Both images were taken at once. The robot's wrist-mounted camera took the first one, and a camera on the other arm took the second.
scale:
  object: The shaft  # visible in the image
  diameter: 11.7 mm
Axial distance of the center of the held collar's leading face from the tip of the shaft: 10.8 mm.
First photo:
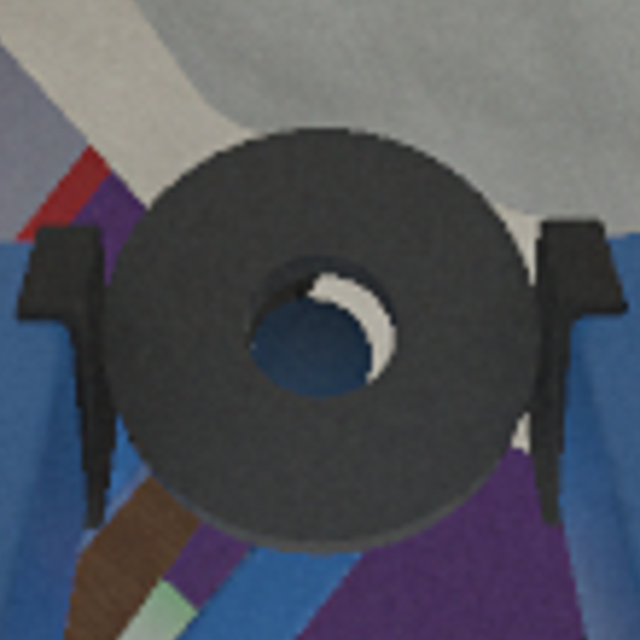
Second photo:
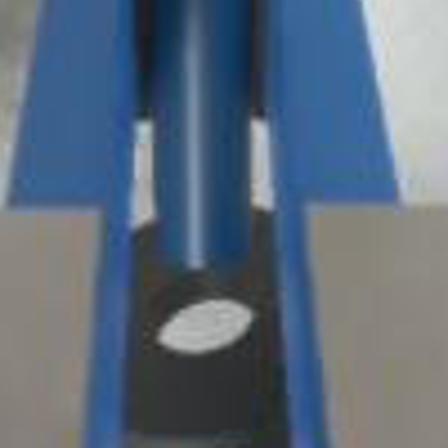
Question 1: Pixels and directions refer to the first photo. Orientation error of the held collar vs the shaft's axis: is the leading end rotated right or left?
Right

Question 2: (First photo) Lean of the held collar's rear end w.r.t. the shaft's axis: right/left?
Left

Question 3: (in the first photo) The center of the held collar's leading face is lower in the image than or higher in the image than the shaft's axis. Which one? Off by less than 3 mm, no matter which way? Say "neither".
neither

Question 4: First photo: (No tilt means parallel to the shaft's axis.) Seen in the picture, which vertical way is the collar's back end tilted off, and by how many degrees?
Up, 10°

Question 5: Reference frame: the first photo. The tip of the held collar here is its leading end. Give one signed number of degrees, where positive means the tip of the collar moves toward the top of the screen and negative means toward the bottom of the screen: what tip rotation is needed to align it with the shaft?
10
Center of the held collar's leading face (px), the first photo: x=320, y=344
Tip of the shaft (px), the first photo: x=312, y=357
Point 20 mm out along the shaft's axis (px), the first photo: x=329, y=323
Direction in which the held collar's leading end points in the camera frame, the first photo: [0.01, 0.39, 0.92]
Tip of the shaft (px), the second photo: x=203, y=237
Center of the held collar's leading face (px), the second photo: x=202, y=309
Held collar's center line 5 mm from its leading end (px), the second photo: x=209, y=338
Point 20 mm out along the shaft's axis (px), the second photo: x=204, y=366
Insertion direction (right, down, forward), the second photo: [-0.01, -0.91, -0.41]
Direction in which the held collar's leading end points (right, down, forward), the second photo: [-0.19, -0.86, -0.48]
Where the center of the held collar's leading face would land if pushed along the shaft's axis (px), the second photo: x=201, y=238
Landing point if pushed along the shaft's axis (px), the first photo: x=312, y=361
